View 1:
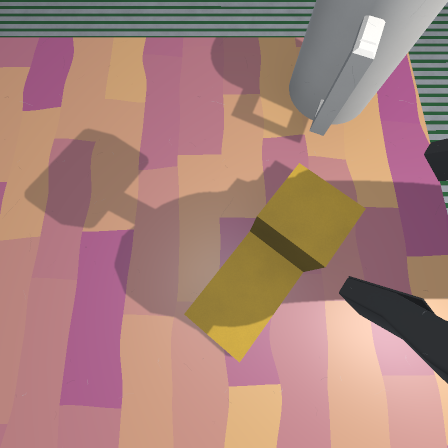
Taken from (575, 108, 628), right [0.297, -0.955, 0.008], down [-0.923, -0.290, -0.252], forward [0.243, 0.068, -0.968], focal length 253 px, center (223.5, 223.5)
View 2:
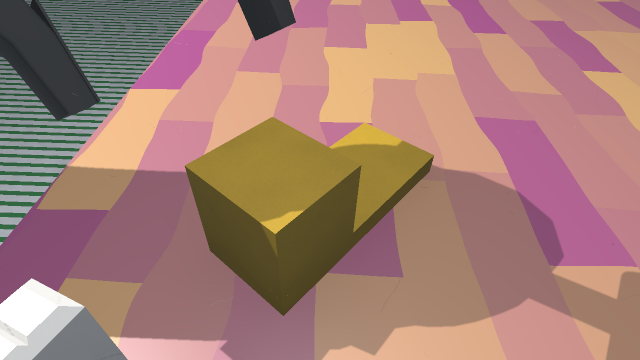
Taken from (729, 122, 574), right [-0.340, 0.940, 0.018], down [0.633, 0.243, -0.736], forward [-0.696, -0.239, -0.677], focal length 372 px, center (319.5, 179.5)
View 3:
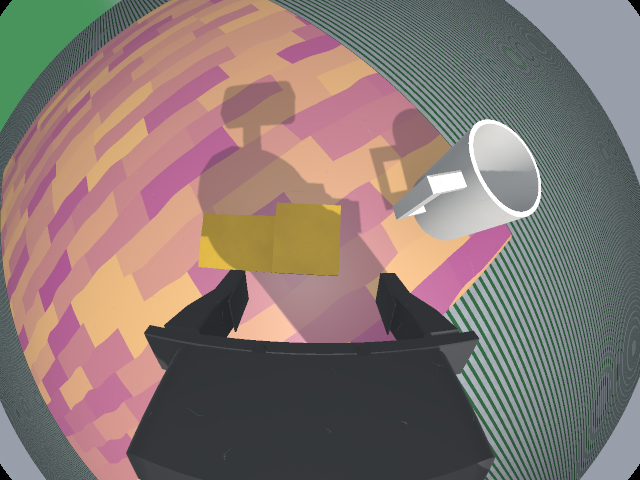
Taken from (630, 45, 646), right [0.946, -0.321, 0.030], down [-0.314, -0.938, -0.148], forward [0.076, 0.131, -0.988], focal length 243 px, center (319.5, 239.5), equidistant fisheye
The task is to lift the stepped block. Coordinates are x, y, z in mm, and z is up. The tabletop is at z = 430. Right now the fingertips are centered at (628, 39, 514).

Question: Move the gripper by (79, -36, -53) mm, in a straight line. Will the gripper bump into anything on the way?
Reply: No.

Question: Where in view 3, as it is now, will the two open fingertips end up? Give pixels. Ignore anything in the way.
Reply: (378, 294) and (456, 290)
